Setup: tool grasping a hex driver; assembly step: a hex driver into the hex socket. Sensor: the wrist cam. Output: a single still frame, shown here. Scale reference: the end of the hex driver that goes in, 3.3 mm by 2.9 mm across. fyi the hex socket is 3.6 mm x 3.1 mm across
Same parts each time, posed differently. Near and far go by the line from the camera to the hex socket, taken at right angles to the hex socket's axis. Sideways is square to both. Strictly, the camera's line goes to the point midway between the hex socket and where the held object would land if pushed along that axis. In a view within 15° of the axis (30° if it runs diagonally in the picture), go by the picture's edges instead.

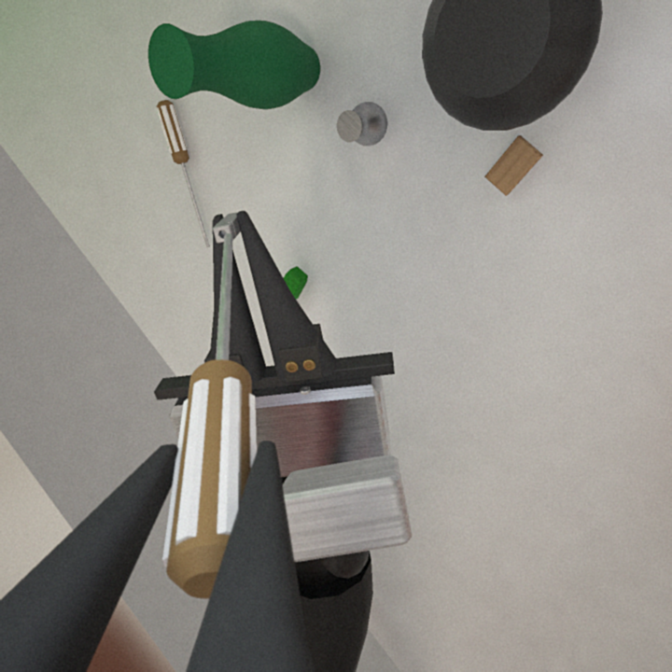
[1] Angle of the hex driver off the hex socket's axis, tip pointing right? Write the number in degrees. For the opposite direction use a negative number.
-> -12
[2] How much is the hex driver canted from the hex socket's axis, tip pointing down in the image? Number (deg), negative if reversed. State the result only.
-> -10
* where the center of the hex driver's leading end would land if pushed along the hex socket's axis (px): (231, 233)

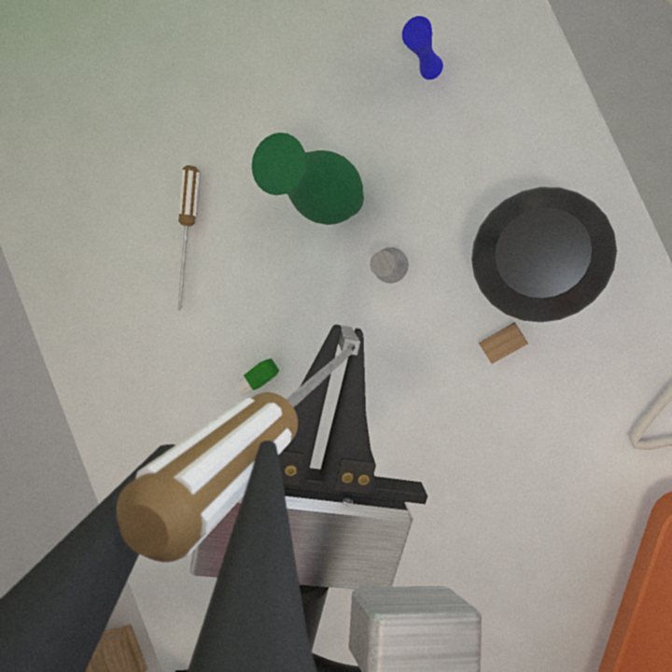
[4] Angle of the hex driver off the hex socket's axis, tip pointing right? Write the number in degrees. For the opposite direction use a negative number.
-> 18
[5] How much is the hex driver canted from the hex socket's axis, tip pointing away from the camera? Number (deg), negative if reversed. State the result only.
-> 15
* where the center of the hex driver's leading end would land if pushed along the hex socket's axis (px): (346, 346)

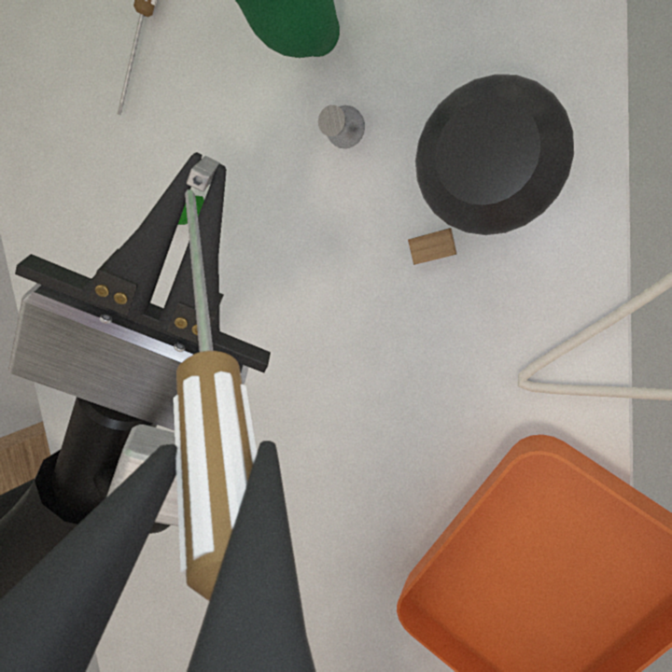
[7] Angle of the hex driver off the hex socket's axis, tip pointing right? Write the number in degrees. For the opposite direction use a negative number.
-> -14
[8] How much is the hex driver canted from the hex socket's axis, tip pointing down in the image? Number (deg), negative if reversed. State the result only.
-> -15
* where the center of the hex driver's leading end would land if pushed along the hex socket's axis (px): (197, 184)

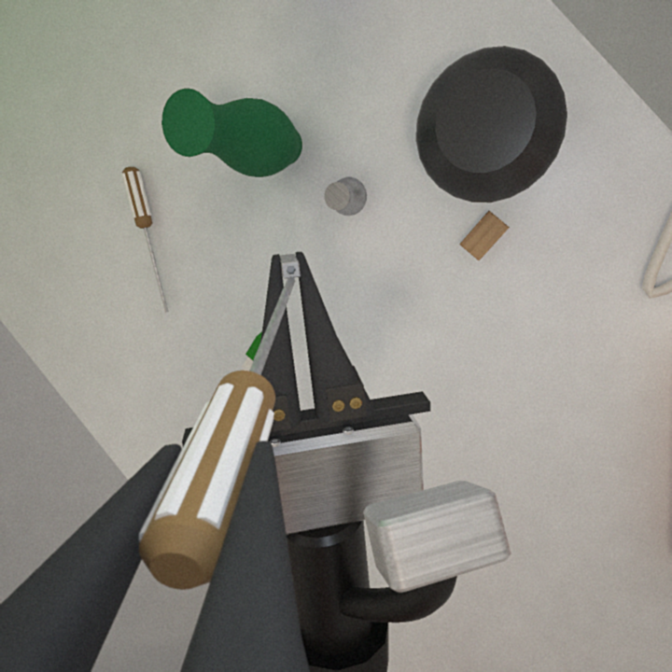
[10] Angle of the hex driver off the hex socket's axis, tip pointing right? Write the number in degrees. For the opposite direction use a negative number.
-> 12
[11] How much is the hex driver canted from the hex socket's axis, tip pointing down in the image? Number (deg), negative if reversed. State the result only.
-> -10
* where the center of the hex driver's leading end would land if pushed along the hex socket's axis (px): (291, 279)

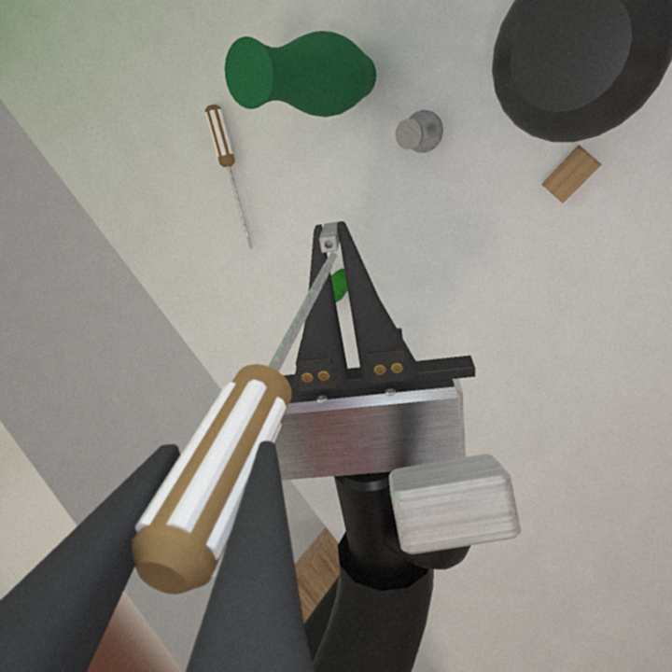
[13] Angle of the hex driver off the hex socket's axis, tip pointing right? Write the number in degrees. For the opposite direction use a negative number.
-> 7
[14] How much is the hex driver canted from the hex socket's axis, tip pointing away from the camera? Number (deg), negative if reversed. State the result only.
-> -7
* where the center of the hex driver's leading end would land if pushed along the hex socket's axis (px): (335, 245)

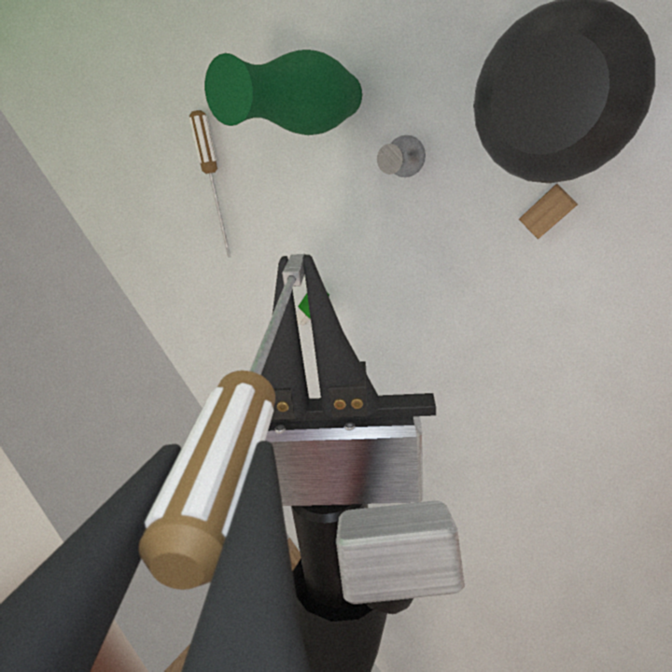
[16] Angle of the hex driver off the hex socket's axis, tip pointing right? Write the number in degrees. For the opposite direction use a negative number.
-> 0
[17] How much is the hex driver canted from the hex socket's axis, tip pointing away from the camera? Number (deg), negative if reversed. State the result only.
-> 0
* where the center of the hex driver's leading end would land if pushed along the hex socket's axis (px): (291, 279)

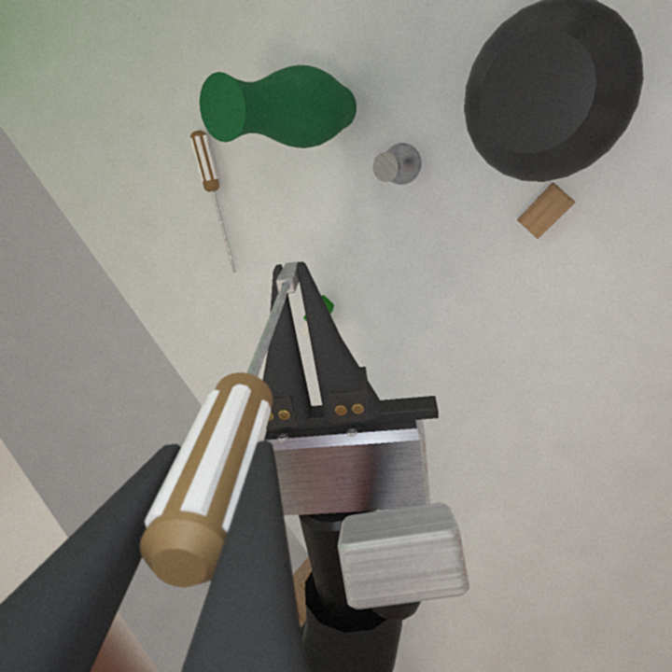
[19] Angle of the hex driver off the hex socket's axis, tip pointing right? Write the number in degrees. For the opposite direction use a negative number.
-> -2
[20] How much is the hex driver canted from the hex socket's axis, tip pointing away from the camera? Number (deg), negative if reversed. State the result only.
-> 1
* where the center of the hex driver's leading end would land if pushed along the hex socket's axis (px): (285, 286)

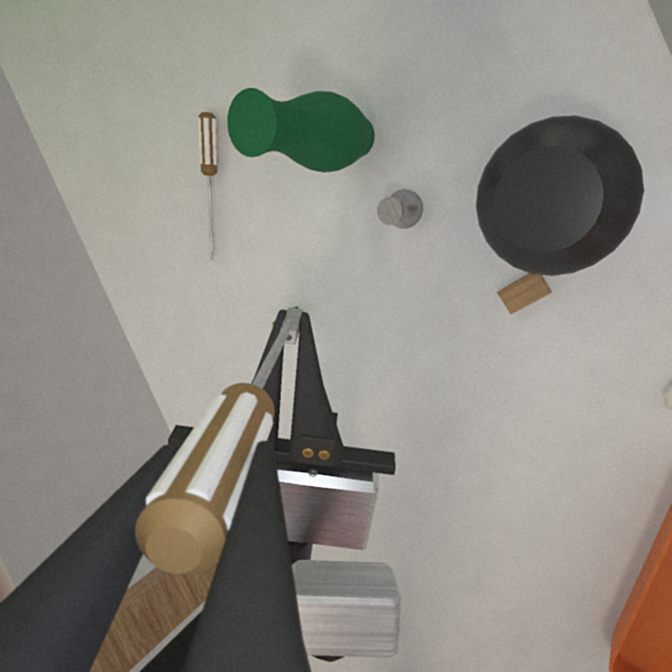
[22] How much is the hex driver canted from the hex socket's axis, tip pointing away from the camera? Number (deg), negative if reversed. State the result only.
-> 10
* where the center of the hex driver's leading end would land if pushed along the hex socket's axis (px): (290, 322)
